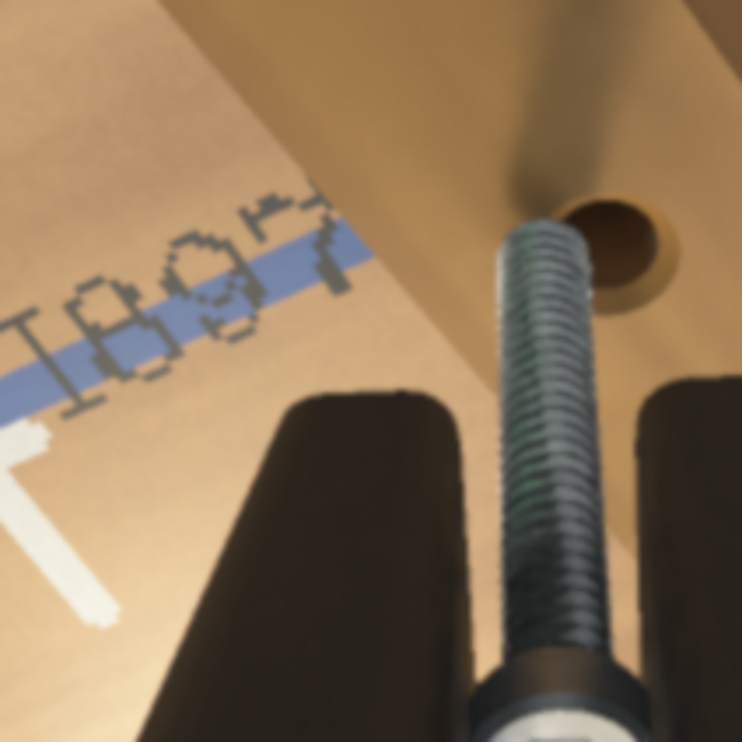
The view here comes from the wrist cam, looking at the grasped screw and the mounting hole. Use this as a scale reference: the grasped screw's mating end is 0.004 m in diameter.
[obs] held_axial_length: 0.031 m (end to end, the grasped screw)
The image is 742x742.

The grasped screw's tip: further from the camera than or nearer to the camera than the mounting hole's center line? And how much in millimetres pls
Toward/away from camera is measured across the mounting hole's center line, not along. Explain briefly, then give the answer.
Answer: Tip at (542, 255), mounting hole at (606, 255)
Gap along the axis ≈ 1.6 mm
Pushed straight in, it lands at (541, 235)
Its miss has a component of 24.4 px nearer to the camera
Scale that way ≈ 19.52 px/mm
Offset = 24.4 / 19.52 = 1.2 mm
=> nearer, 1.2 mm
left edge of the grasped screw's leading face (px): (497, 258)
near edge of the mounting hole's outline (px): (604, 209)
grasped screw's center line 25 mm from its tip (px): (556, 642)
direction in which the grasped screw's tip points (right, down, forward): [0.01, -0.59, 0.81]
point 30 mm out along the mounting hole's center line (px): (644, 737)
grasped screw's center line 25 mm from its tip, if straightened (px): (558, 647)
